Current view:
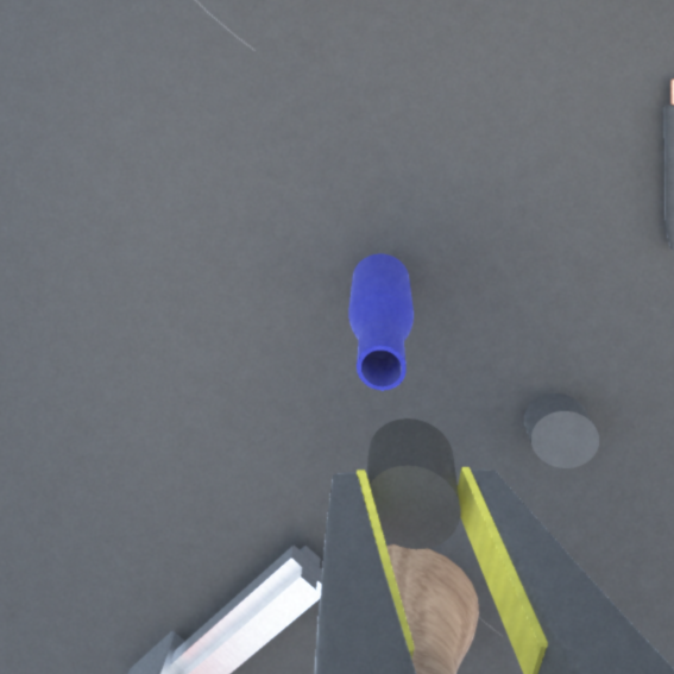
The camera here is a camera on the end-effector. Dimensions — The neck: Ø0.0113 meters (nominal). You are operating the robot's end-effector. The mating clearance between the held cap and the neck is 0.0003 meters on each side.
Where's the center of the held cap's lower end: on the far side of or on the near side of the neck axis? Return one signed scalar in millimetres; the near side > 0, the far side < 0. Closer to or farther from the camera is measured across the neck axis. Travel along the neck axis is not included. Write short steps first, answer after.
Leading end at [410, 455], neck at [381, 368]
Gap along the axis ≈ 42.0 mm
Pushed straight on, it lands at [403, 359]
Its miss has a component of 9.2 px to the near side
Scale that way ≈ 3.99 px/mm
Offset = 9.2 / 3.99 = 2.3 mm
=> 2.3
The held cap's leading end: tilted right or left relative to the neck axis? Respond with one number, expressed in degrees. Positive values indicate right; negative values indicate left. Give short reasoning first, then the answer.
Leading end at [410, 455]
10 mm back along its center line: [411, 486]
If it were straight, that would be at [412, 487]
The difference has a component of 1.7 px left
At about 6.31 px/mm, that's 1.7 / 6.31 = 0.3 mm
Its tail end leans asin(0.3 / 10) = 2° that way, so its leading end points right
=> 2
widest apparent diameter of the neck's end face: 50 px
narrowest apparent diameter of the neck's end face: 44 px
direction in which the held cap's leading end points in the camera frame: [0.25, -0.21, 0.95]
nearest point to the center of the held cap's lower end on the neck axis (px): [381, 466]
